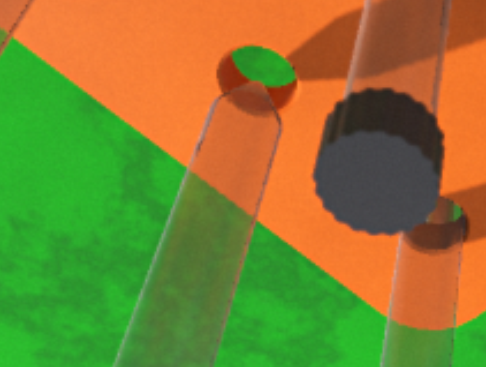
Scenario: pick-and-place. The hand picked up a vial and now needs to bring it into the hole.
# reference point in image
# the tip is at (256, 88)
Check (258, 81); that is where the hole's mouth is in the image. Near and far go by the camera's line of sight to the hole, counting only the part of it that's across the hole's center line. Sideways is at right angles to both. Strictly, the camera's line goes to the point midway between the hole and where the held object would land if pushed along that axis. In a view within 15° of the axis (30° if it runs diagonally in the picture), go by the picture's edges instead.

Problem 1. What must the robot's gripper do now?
It's lined up and straight, so push it straight in.
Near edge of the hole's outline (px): (268, 50)
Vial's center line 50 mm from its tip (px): (177, 329)
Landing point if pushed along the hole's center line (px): (259, 80)
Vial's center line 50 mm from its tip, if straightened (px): (177, 330)
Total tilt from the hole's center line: 0.2°
